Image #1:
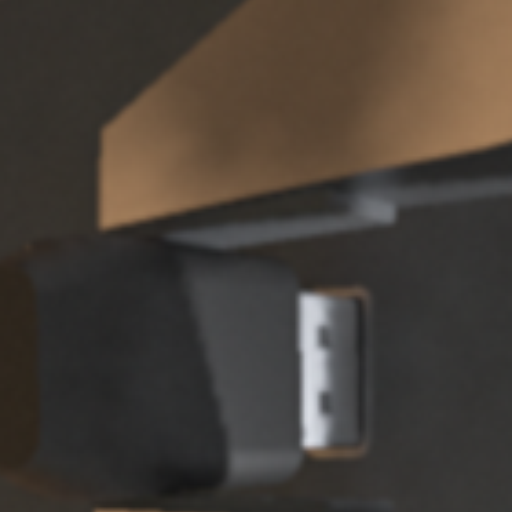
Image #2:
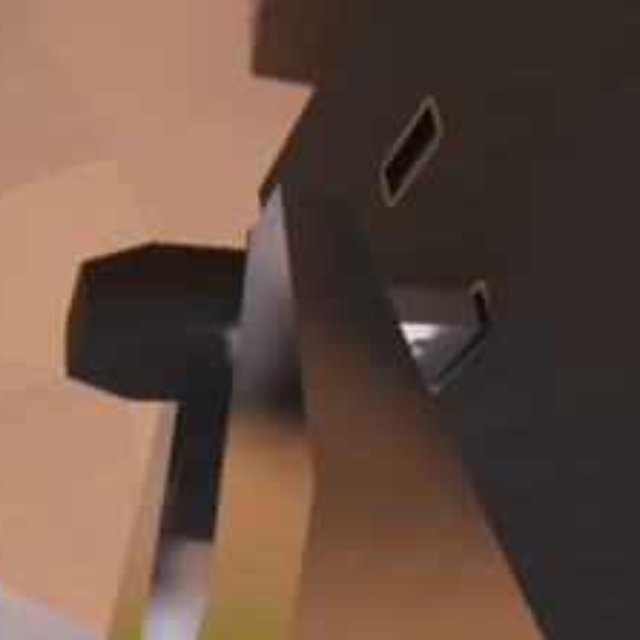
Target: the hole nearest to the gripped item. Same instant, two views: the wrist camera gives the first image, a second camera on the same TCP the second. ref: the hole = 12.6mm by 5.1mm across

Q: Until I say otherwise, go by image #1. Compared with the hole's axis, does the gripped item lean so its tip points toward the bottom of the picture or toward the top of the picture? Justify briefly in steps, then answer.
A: Tip at [336, 371]
30 mm back along its center line: [98, 368]
If it were straight, that would be at [98, 339]
The difference has a component of 28.7 px toward the bottom of the picture
At about 14.99 px/mm, that's 28.7 / 14.99 = 1.9 mm
Its rear end leans asin(1.9 / 30) = 4° that way, so its tip points toward the top of the picture
Final answer: Up
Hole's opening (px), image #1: [337, 372]
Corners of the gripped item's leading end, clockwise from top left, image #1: [312, 302], [357, 298], [361, 443], [315, 443]
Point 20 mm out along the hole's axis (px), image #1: [193, 352]
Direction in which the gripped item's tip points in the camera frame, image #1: [0.70, -0.05, 0.71]
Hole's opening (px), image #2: [456, 338]
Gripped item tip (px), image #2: [453, 339]
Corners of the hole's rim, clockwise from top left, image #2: [481, 285], [493, 328], [434, 388], [424, 347]
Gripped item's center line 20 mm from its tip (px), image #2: [272, 330]
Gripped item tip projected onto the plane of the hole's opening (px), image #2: [457, 340]
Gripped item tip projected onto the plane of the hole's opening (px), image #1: [339, 372]
